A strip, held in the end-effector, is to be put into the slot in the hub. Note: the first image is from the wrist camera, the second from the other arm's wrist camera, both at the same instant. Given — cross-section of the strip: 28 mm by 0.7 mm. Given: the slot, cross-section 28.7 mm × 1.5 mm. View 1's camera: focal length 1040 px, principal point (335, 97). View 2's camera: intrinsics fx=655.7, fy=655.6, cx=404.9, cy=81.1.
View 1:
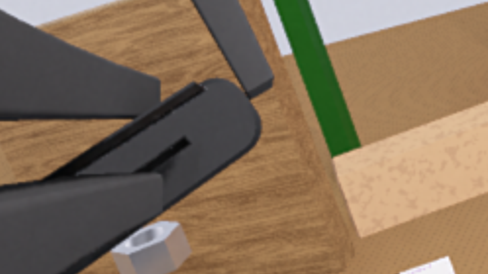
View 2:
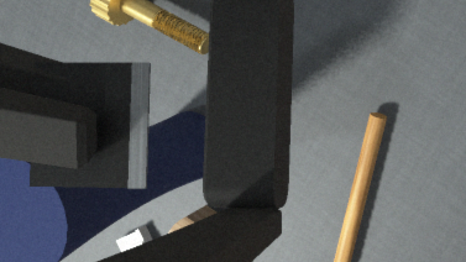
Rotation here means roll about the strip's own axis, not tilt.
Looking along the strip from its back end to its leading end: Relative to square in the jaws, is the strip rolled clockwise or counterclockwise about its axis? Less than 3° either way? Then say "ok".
counterclockwise
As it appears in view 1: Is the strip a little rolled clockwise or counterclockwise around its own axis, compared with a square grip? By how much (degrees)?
counterclockwise, 32°
